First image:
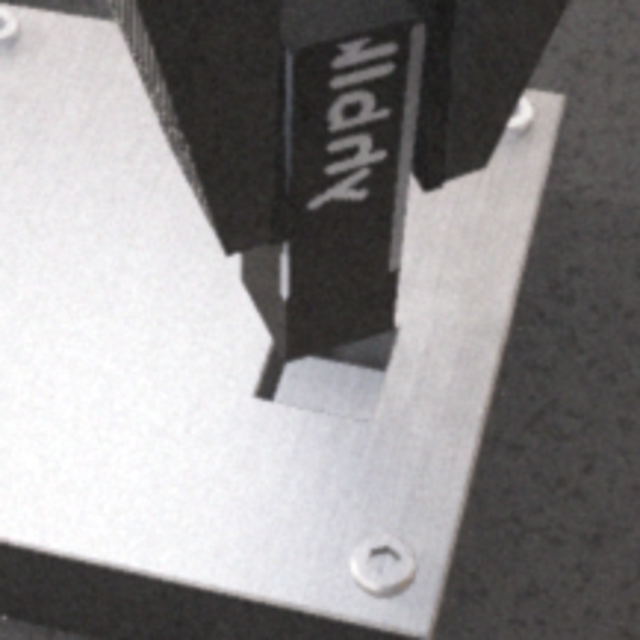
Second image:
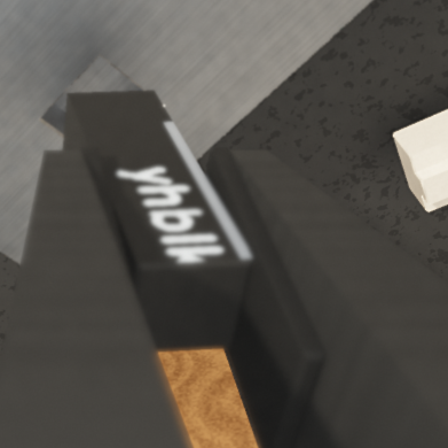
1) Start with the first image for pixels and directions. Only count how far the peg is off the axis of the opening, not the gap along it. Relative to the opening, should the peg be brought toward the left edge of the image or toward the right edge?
It should be brought toward the right edge.

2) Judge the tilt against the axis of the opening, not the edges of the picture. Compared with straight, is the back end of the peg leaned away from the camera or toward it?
Away from the camera

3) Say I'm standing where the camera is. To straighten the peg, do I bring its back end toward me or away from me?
Toward

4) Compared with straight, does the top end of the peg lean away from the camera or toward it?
away

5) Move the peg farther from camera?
No

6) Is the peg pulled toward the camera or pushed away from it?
pushed

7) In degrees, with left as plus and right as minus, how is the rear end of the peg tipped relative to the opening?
-3°

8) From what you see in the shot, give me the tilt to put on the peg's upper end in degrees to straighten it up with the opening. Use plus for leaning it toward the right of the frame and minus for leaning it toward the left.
-3°

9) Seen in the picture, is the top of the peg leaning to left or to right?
right
